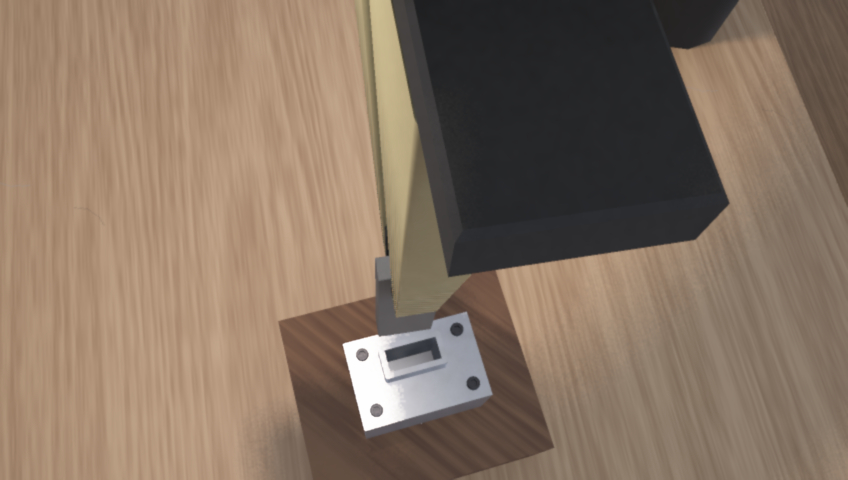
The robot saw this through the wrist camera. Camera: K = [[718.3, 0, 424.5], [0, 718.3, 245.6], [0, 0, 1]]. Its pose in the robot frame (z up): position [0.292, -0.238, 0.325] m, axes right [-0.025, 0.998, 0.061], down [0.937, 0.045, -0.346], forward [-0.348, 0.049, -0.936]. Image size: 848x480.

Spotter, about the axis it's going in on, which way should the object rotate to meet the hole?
Counterclockwise
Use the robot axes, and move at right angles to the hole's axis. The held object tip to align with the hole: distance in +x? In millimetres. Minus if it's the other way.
3.4
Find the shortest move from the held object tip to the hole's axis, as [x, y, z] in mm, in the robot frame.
[3.4, 4.4, 0.0]
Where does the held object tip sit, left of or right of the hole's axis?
Left
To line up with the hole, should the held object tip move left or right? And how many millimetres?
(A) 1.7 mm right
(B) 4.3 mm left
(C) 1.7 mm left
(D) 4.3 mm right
D
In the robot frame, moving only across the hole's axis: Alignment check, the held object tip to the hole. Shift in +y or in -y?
+y
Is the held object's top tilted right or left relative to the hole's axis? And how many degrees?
0°
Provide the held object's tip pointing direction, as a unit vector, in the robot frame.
[0.00, 0.00, -1.00]
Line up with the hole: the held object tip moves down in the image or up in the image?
Down
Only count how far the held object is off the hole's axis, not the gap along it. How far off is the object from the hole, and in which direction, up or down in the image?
3.5 mm up
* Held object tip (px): x=403, y=324
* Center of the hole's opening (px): x=413, y=354
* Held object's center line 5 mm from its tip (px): x=403, y=320
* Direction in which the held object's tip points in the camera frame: [-0.06, 0.35, 0.94]
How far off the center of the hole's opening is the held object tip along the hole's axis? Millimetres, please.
Unclear from nearly end-on: about 13 to 39 mm. A look from the side would help.
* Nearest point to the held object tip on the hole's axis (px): x=417, y=335
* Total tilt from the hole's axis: 0°
